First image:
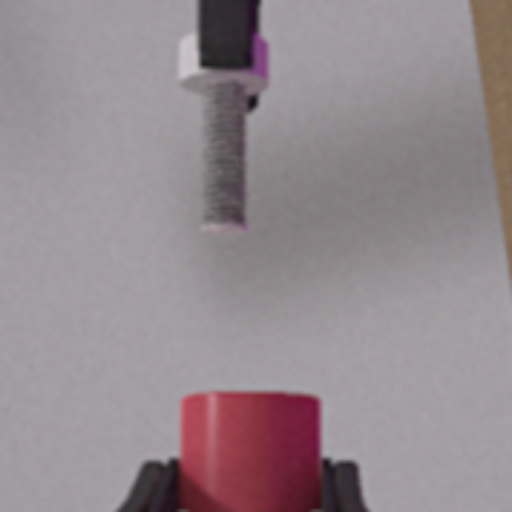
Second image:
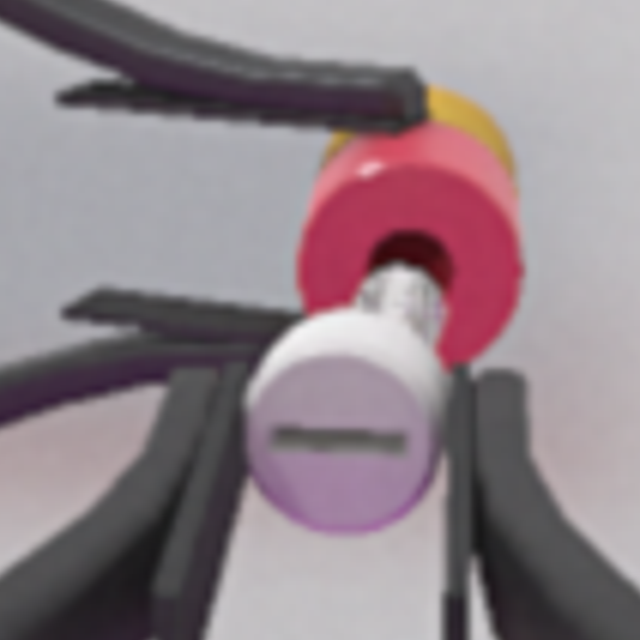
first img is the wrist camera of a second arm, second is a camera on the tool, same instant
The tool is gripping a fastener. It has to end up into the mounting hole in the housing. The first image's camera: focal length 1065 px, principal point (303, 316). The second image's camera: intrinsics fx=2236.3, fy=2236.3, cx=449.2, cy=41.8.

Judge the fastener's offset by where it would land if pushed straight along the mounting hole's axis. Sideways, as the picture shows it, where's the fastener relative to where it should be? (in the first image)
Too far left
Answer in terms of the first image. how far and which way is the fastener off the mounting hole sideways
4.6 mm left
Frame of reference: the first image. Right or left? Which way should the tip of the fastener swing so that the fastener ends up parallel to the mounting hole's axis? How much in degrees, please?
left, 0.7°
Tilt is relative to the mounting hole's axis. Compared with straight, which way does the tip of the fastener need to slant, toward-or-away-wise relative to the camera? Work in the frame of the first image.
Toward the camera
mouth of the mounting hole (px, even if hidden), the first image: (251, 397)
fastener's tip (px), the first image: (224, 231)
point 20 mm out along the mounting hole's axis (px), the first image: (251, 278)
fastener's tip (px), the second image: (399, 311)
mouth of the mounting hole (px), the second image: (409, 271)
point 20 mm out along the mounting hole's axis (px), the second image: (403, 333)
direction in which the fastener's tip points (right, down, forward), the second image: [0.12, -0.18, 0.98]
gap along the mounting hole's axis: 28.1 mm
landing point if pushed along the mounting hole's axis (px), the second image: (408, 227)
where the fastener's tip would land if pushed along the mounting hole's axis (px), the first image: (222, 397)
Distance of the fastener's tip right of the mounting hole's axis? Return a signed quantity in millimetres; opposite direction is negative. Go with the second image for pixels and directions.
-0.5
